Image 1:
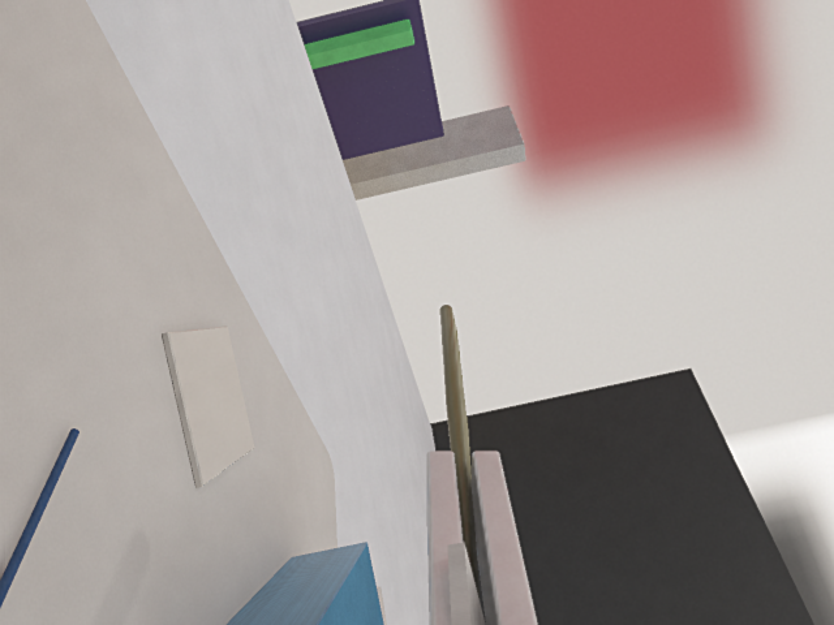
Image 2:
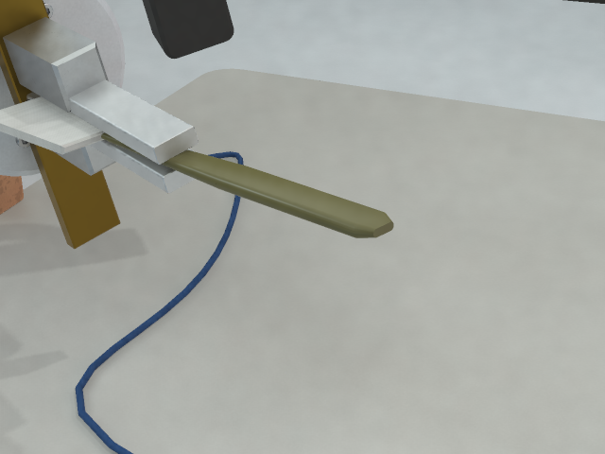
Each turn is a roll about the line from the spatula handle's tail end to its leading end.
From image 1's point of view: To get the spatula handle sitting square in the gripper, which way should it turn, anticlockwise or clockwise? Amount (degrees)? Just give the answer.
13° clockwise

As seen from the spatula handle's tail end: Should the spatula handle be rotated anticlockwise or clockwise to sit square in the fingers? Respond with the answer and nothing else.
Clockwise

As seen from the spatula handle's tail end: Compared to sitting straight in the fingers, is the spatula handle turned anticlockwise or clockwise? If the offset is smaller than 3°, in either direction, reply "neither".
Anticlockwise

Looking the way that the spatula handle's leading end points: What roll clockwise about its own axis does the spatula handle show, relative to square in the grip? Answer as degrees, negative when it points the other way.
-13
